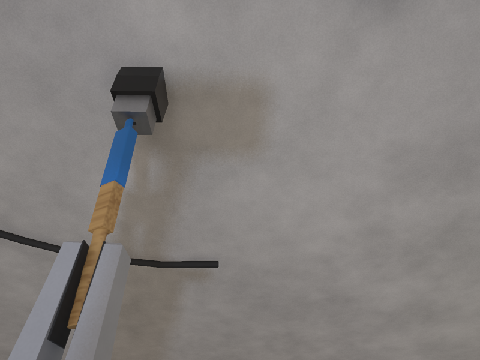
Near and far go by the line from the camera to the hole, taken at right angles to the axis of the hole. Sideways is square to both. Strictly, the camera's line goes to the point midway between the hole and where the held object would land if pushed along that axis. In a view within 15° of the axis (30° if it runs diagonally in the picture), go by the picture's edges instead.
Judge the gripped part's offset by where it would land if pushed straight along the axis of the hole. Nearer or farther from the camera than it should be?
nearer
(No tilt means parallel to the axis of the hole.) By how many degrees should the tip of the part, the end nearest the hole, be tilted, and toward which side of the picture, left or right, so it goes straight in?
2.1° to the right
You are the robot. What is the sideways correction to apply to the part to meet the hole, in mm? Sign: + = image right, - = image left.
+1.4 mm
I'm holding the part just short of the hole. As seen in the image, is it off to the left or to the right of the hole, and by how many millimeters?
To the left, 1.4 mm
